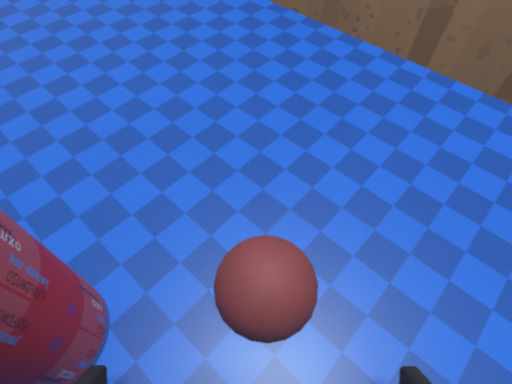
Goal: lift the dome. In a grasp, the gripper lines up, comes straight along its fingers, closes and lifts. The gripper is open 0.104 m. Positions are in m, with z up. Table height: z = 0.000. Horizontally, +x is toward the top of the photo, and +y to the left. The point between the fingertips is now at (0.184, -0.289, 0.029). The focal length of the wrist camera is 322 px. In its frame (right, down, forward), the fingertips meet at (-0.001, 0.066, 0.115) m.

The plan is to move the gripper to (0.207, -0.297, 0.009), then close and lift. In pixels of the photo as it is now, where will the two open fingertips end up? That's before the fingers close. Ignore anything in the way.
(156, 322) and (387, 323)

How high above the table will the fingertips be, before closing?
0.009 m

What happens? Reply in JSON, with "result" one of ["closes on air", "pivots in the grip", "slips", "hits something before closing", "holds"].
{"result": "slips"}
